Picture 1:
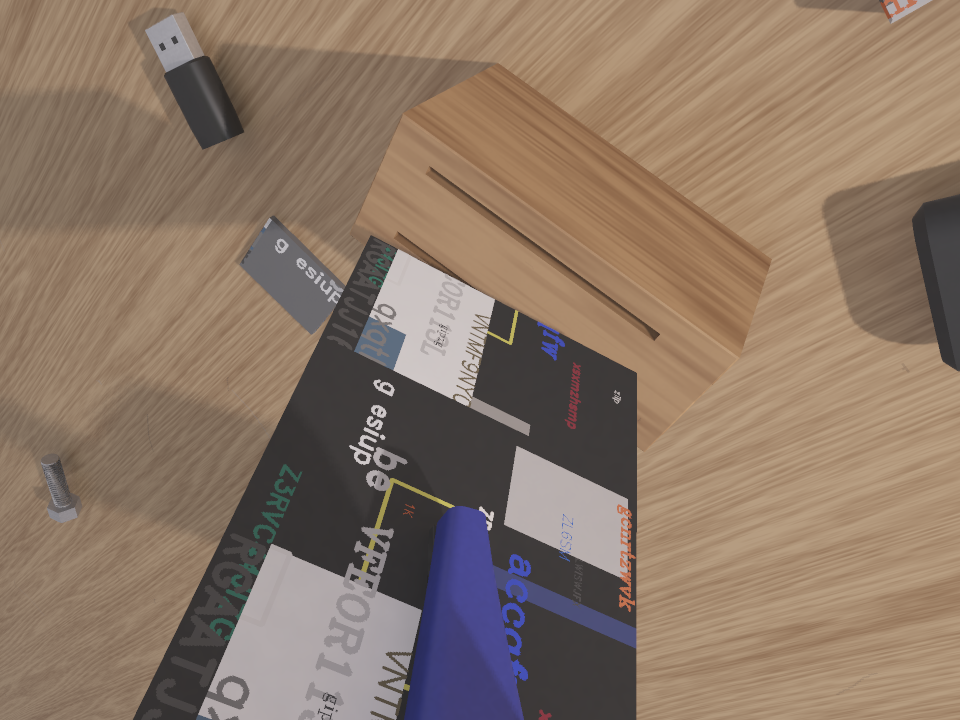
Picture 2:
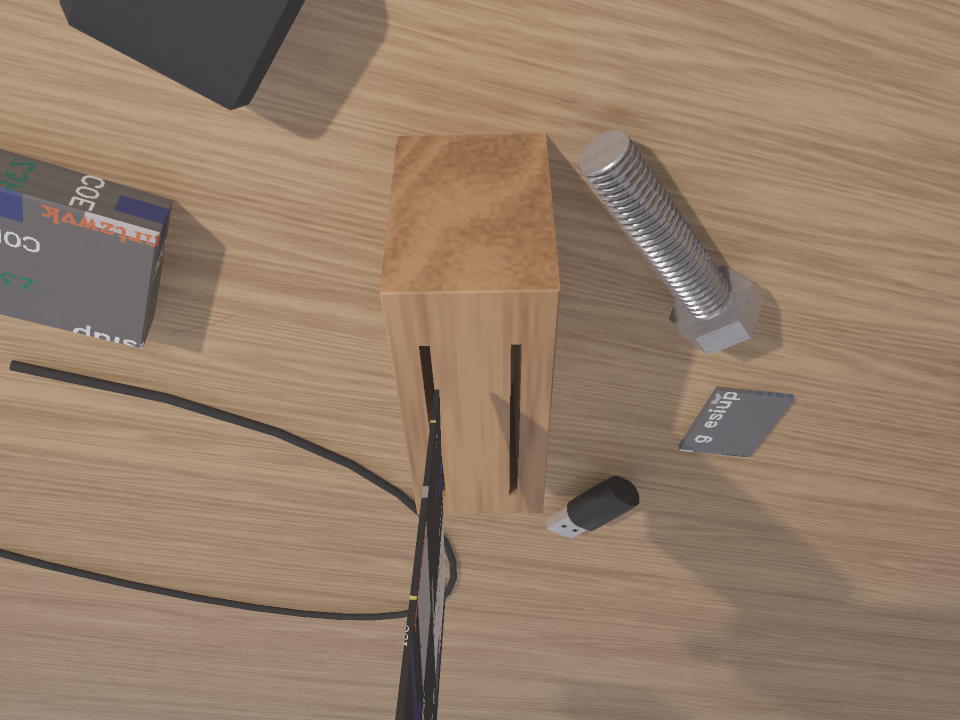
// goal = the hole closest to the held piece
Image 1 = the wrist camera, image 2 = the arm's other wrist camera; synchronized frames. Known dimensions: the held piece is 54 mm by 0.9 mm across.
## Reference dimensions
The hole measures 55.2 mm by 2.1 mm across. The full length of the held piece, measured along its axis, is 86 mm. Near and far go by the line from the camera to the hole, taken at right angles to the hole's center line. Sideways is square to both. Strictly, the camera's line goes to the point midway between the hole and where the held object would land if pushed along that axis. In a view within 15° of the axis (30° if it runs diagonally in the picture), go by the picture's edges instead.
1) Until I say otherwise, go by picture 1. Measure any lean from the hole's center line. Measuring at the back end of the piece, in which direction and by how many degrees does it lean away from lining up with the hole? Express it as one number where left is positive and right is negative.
-17°
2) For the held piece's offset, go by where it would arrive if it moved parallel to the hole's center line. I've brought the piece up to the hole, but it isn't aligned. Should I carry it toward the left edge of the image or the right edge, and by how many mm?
The left edge, 2.1 mm
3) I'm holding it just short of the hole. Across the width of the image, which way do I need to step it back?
To the left.
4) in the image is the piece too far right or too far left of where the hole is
too far right
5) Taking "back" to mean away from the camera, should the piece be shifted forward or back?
forward
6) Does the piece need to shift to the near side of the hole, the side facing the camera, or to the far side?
near
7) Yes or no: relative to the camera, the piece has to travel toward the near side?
Yes
